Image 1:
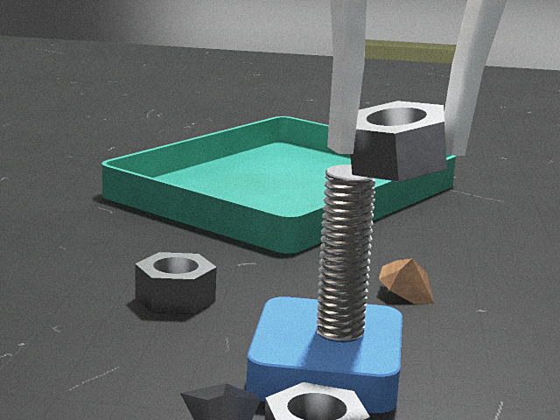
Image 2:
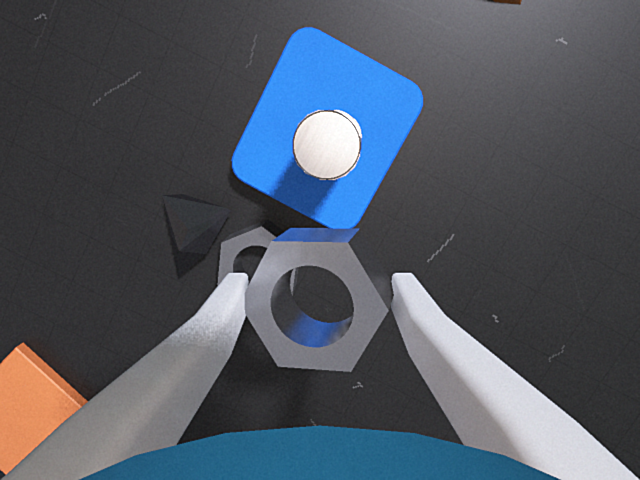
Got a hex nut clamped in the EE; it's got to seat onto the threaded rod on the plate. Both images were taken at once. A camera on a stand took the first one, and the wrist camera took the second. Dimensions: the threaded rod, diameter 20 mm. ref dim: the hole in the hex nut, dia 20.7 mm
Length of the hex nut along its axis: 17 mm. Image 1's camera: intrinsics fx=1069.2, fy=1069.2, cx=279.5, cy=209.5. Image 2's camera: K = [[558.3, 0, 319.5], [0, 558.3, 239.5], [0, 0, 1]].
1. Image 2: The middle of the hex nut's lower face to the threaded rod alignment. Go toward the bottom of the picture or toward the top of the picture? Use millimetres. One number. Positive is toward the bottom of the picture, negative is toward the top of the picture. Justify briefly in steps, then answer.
Leading end at (327, 286), threaded rod at (326, 145)
Gap along the axis ≈ 13.4 mm
Pushed straight on, it lands at (329, 272)
Its miss has a component of 127.2 px toward the bottom of the picture
Scale that way ≈ 3.46 px/mm
Offset = 127.2 / 3.46 = 36.8 mm
Answer: -36.8

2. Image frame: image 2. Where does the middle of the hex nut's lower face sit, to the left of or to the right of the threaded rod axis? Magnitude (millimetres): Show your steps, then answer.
Leading end at (327, 286), threaded rod at (326, 145)
Gap along the axis ≈ 13.4 mm
Pushed straight on, it lands at (329, 272)
Its miss has a component of 3.7 px right
Scale that way ≈ 3.5 px/mm
Offset = 3.7 / 3.5 = 1.1 mm
Answer: Right, 1.1 mm

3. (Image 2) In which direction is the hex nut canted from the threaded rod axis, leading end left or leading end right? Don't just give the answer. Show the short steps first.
Leading end at (327, 286)
10 mm back along its center line: (318, 298)
If it were straight, that would be at (324, 298)
The difference has a component of 6.6 px left
At about 3.97 px/mm, that's 6.6 / 3.97 = 1.7 mm
Its back end leans asin(1.7 / 10) = 10° that way, so its leading end points right
Answer: Right
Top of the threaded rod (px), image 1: (350, 171)
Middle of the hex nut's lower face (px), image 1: (399, 163)
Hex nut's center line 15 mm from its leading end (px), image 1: (396, 122)
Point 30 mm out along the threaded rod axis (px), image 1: (356, 93)
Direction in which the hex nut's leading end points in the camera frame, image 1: [0.11, 0.92, 0.37]
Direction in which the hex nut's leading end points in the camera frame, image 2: [0.23, -0.21, 0.95]
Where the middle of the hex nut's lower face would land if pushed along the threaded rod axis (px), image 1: (396, 200)

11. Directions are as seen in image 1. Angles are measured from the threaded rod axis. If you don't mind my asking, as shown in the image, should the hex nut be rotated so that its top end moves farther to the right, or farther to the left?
Its top end should move 9° farther to the right.
